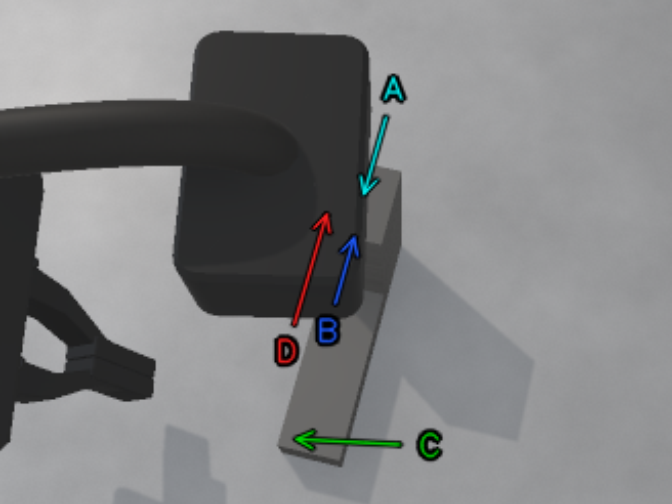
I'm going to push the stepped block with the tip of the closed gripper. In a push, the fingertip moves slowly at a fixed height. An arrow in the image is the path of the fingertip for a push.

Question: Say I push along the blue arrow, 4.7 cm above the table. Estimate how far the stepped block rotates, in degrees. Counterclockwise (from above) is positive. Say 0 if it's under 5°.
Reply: 0
